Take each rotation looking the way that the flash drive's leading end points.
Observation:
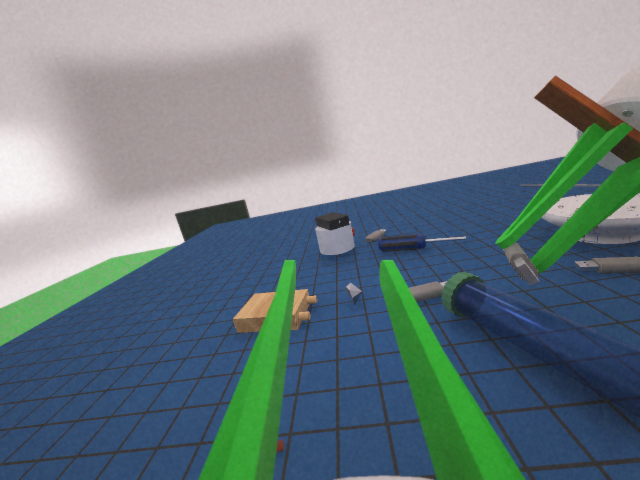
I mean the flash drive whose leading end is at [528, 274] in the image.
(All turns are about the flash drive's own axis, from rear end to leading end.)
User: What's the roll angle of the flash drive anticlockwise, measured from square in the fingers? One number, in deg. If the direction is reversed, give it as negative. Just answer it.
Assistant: +12

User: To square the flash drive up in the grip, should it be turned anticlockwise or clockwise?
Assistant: Clockwise
